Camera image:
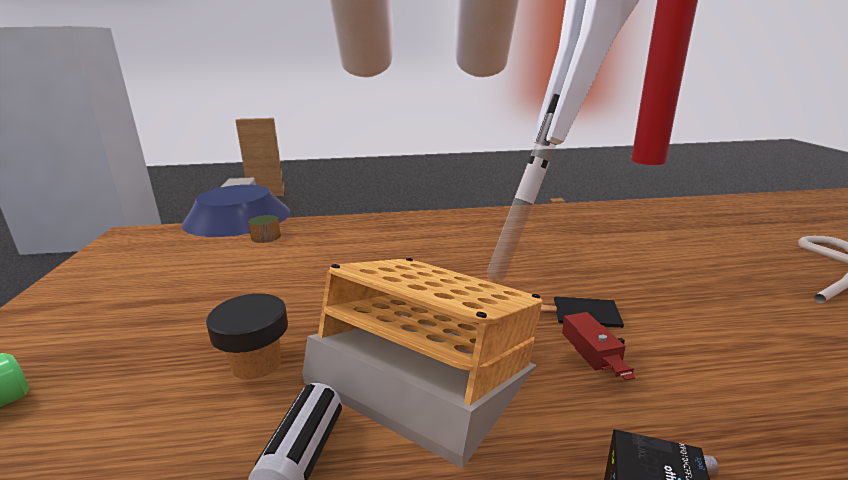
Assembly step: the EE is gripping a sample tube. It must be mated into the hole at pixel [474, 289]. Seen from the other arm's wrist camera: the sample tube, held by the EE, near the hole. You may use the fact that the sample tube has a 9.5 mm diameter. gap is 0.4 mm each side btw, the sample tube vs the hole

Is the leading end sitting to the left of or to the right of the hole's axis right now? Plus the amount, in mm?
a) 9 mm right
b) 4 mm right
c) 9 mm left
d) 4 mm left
a

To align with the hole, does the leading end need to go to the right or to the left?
Left

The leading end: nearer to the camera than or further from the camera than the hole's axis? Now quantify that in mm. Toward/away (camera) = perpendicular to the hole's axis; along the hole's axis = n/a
Unclear from this view: somewhere between 17 mm nearer and 6 mm nearer. A closer look or another angle would help.

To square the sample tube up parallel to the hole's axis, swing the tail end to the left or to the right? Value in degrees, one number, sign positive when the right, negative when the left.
-9.9

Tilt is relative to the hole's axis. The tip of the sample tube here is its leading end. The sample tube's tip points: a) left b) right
a
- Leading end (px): (493, 281)
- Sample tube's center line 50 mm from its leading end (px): (529, 187)
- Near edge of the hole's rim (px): (473, 291)
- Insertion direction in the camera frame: [-0.17, 0.98, 0.13]
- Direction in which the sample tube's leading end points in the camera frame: [-0.34, 0.93, 0.11]
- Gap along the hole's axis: 9 mm
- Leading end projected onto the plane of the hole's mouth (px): (489, 297)
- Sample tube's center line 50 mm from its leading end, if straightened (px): (512, 183)
